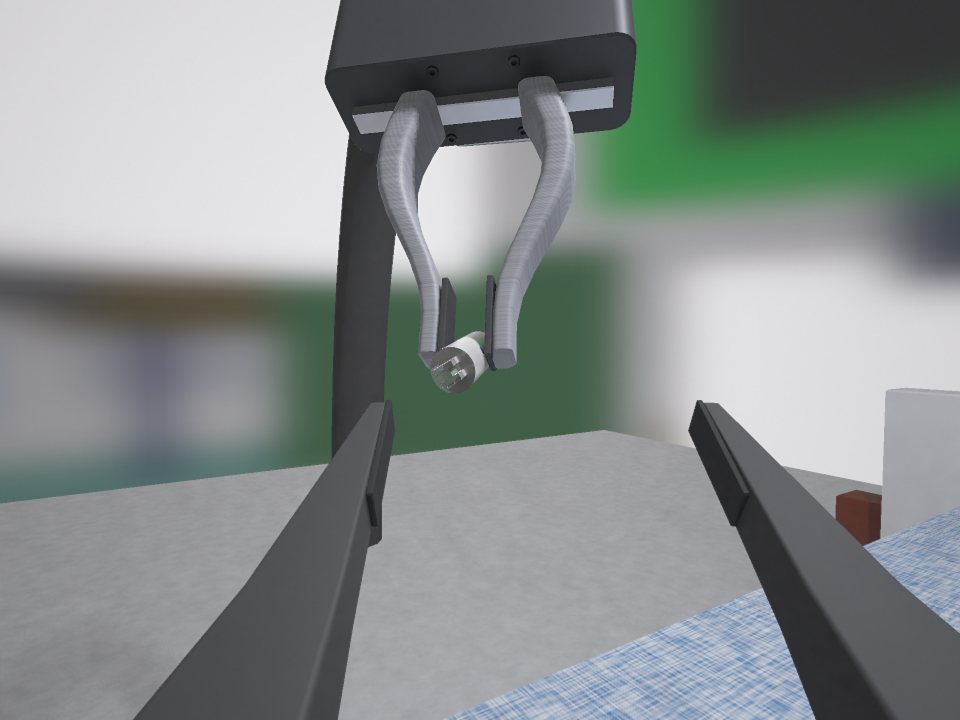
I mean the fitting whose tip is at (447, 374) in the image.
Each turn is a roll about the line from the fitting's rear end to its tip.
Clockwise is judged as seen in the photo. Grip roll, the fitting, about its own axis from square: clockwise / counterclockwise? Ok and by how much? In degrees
counterclockwise, 28.0°
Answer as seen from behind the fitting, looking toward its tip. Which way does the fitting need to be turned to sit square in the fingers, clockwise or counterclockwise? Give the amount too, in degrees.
counterclockwise, 28.0°
